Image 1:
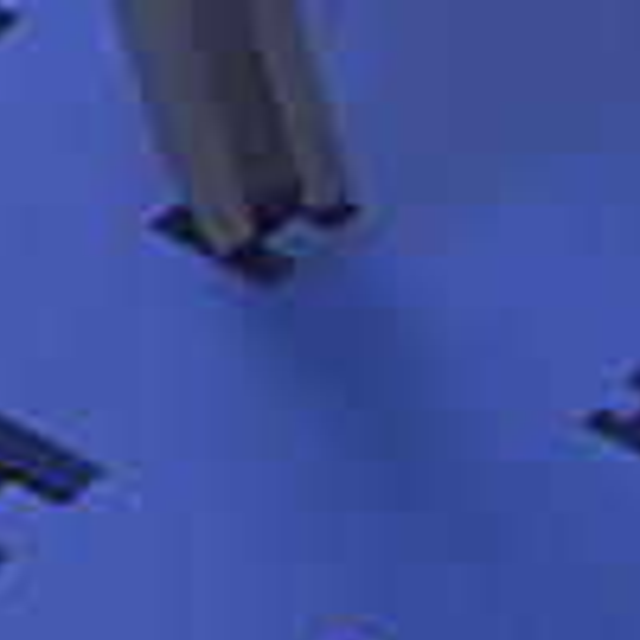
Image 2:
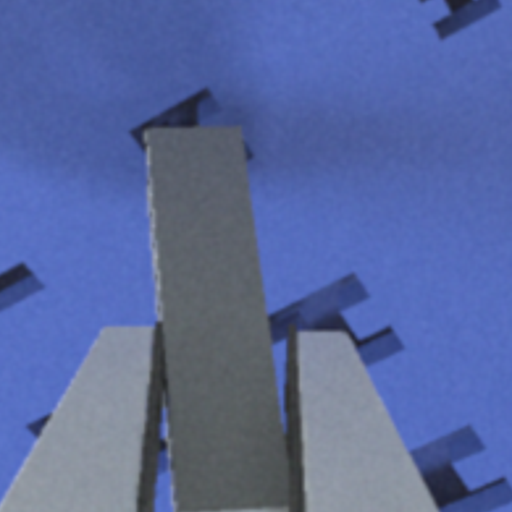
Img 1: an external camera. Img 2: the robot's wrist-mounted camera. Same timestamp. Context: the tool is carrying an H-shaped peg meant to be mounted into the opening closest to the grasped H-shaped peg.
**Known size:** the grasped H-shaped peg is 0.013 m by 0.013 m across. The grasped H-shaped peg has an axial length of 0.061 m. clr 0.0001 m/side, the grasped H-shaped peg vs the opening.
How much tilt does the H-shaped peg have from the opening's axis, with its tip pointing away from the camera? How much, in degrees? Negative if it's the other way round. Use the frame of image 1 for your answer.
8
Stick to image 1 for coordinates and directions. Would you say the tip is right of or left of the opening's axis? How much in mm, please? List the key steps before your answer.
Tip at (255, 173), opening at (256, 217)
Gap along the axis ≈ 4.8 mm
Pushed straight in, it lands at (256, 217)
Its miss has a component of 0.0 px left
Scale that way ≈ 11.63 px/mm
Offset = 0.0 / 11.63 = 0.0 mm
=> 0.0 mm
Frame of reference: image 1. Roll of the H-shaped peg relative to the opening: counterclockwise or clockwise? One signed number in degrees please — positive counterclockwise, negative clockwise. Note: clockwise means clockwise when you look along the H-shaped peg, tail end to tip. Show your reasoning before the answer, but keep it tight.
Across its tip, its midline runs from (186, 204) to (325, 142)
Matched to the opening, that would run from (211, 226) to (299, 120)
So it's rolled about 33° clockwise
=> -33
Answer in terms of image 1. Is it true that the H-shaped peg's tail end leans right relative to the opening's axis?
No
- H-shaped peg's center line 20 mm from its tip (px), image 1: (206, 11)
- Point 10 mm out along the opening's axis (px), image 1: (255, 125)
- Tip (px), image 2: (192, 161)
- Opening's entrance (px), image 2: (192, 144)
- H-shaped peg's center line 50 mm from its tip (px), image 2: (225, 458)
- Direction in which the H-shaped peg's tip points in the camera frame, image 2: [-0.11, -0.83, 0.55]
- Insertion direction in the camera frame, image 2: [-0.06, -0.68, 0.74]
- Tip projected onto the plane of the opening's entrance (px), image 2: (192, 144)
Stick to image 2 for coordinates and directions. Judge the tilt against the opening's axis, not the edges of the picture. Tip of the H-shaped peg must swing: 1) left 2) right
2
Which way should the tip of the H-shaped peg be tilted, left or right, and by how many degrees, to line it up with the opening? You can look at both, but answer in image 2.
Right, 3 degrees
